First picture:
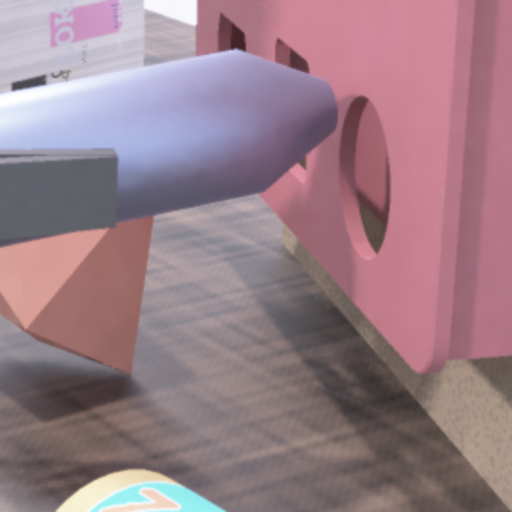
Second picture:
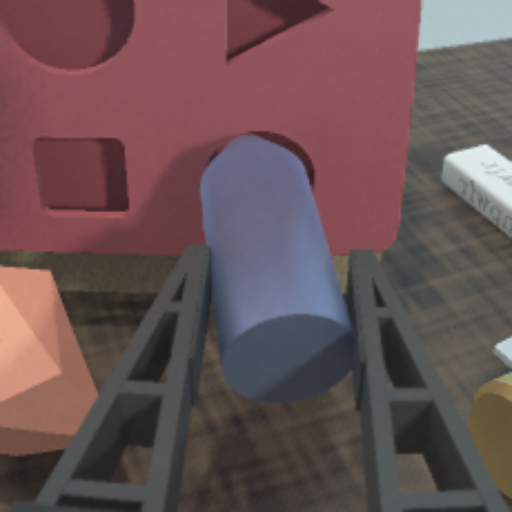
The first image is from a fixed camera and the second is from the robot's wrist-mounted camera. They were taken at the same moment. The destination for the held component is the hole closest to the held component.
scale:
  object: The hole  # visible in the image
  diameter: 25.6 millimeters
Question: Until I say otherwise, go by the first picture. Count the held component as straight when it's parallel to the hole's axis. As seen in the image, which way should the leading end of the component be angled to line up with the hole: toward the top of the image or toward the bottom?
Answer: bottom

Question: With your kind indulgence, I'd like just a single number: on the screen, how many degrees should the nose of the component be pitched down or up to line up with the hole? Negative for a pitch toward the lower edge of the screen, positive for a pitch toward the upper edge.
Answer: -7°

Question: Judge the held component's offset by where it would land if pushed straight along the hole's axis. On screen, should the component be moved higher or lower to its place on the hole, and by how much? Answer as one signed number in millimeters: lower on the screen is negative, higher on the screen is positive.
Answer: -11.4 mm

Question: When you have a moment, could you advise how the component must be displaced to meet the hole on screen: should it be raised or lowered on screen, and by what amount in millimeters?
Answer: Lowered, 11.4 mm

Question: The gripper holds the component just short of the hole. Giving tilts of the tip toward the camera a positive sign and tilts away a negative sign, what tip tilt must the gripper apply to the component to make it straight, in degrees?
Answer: +5°
